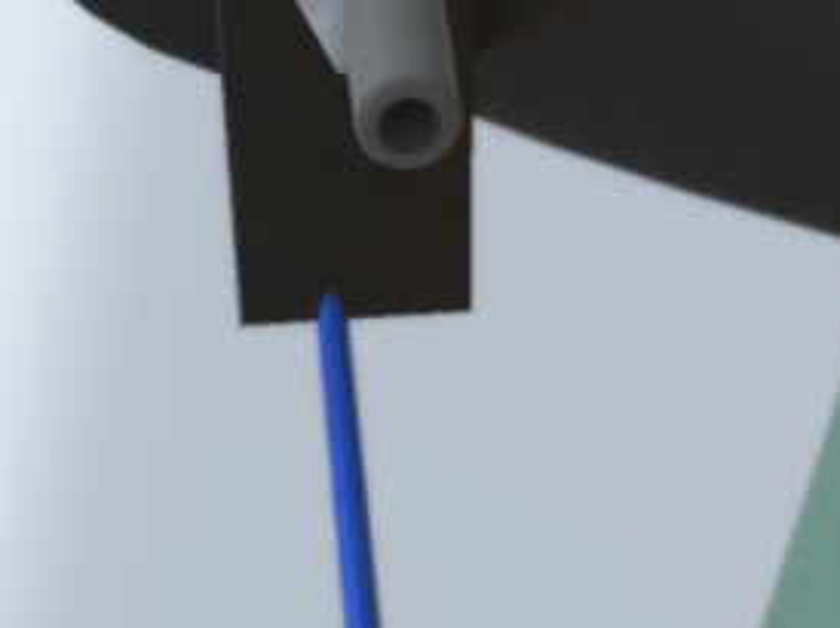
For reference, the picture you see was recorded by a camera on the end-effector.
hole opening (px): (409, 126)
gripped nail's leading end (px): (329, 292)
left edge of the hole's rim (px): (377, 131)
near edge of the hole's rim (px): (406, 98)
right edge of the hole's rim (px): (442, 122)
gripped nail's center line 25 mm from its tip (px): (361, 615)
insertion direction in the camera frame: [-0.07, -0.81, 0.58]
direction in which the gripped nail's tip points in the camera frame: [-0.07, -0.81, 0.58]
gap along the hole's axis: 8 mm
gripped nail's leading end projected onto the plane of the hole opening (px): (320, 200)
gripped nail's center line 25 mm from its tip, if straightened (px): (361, 615)

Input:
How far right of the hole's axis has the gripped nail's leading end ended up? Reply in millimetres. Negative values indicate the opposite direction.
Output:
-6

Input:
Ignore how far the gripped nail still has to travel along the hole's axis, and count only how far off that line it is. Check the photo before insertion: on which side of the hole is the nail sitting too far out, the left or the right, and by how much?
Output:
The left, 6 mm

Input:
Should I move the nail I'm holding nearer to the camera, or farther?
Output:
I should move it nearer.

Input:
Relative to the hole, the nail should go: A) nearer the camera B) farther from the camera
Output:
A
